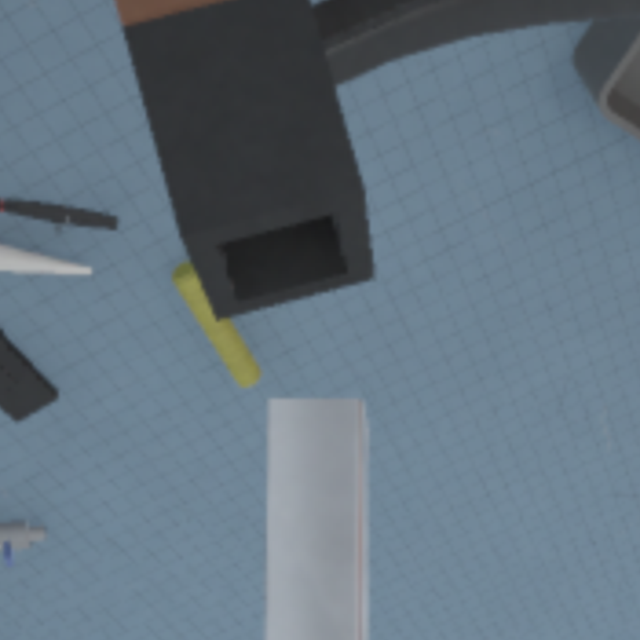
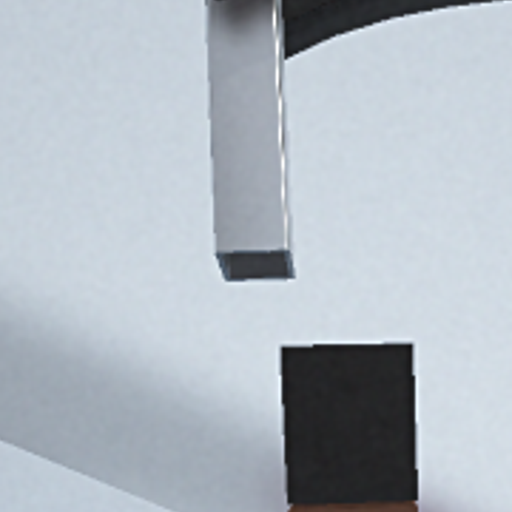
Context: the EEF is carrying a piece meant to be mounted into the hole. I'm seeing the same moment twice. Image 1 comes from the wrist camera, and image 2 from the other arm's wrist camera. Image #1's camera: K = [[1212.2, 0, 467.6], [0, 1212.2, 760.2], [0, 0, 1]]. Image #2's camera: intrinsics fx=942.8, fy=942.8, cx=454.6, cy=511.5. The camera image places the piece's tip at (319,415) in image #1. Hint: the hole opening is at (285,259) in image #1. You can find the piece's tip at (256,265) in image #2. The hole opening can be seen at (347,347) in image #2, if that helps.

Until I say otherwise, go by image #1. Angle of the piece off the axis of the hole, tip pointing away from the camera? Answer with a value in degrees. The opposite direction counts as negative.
-1

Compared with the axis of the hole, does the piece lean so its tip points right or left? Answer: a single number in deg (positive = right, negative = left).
16

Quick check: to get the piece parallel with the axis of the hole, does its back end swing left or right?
Right

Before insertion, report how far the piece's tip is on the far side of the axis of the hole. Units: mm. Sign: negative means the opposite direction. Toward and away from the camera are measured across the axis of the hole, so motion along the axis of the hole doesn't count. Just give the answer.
12

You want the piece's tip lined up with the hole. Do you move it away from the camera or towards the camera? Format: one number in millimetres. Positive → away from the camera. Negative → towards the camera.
-12

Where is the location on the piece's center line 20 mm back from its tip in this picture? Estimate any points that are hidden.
(317,598)

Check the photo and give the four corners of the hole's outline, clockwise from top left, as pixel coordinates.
(216,244), (337,212), (347,273), (237,302)

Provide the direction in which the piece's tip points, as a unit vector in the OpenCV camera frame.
[0.00, -1.00, 0.06]

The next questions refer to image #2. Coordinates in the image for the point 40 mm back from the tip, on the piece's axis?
(244,4)

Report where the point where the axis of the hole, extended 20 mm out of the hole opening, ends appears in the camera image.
(342,200)

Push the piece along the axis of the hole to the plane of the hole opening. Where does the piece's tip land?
(260,349)

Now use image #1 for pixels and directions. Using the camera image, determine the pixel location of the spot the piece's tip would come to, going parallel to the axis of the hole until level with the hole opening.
(291,316)
